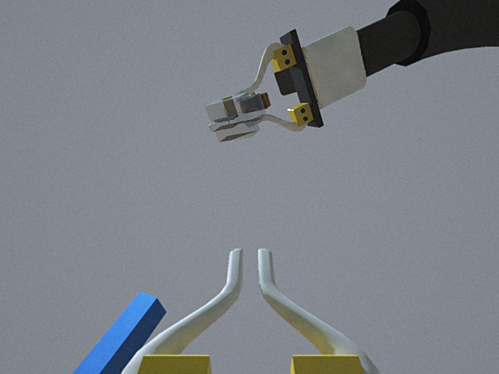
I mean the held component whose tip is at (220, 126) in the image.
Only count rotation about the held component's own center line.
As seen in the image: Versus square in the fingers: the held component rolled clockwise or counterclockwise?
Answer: Clockwise

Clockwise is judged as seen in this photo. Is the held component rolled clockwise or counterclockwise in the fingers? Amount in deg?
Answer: 5° clockwise
